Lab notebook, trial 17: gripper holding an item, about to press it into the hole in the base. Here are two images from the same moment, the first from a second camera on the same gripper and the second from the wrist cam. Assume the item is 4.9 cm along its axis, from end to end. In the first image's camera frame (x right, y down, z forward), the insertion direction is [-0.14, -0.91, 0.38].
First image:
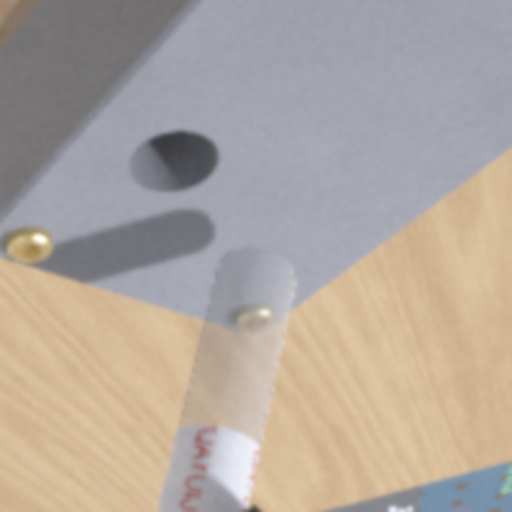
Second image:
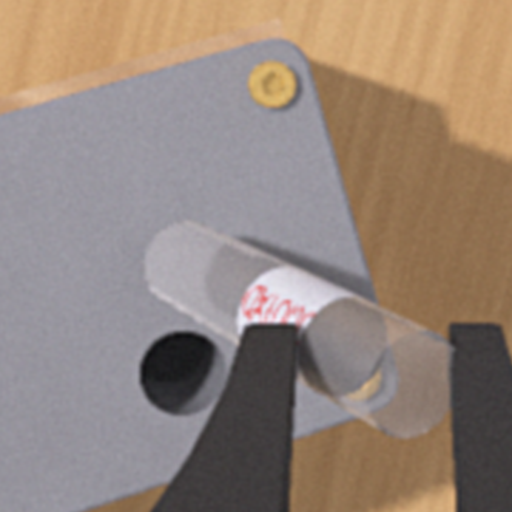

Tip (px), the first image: (258, 267)
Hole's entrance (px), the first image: (174, 162)
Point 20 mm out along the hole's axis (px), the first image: (198, 303)
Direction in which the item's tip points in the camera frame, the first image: [0.22, -0.93, 0.30]
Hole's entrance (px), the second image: (183, 373)
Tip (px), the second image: (180, 260)
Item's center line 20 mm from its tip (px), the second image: (261, 303)
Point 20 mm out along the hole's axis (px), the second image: (201, 406)
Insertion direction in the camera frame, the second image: [-0.23, -0.12, 0.97]
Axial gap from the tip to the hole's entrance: 8 mm
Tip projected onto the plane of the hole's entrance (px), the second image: (173, 253)
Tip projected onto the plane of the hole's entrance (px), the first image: (247, 214)
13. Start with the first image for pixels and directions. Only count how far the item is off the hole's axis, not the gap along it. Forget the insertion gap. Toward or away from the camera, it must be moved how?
Toward the camera
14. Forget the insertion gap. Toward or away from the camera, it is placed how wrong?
Too far away from the camera
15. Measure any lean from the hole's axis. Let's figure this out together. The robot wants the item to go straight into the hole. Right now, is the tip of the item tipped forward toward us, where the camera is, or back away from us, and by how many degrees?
Forward toward us, 2.0 degrees.
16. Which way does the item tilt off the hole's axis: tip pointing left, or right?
Right
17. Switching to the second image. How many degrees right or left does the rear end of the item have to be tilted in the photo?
19.6° left.
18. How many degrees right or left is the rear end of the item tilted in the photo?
19.6° right.
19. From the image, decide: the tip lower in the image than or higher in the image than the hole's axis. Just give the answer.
Higher
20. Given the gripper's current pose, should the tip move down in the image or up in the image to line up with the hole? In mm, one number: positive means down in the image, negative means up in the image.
15
